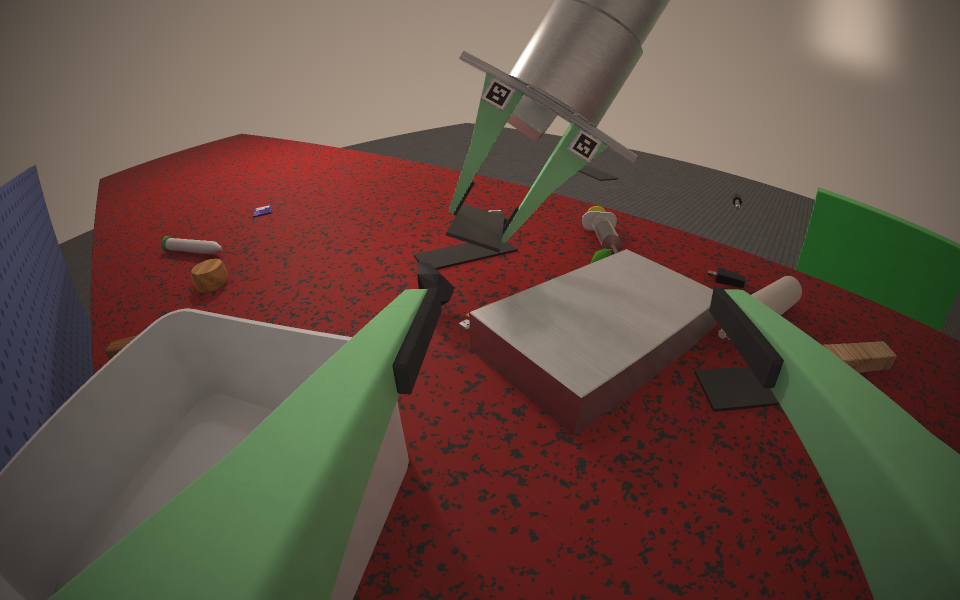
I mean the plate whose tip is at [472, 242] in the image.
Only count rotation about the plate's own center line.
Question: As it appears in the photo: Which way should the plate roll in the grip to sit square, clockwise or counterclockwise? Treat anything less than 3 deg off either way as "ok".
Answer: clockwise
